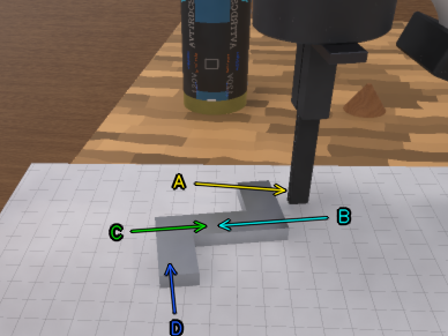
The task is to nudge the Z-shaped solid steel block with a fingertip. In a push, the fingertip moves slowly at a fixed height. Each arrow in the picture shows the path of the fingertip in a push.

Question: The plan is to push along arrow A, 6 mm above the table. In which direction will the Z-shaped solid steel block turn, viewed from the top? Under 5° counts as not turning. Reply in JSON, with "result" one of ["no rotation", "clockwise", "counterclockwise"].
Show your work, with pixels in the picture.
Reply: The push goes from (195, 183) to (284, 190).
In the picture, it goes mostly right.
The center of mass is at (220, 228).
The push's line passes above the center of mass.
Pushing right, above the center of mass, turns it clockwise.
Answer: {"result": "clockwise"}
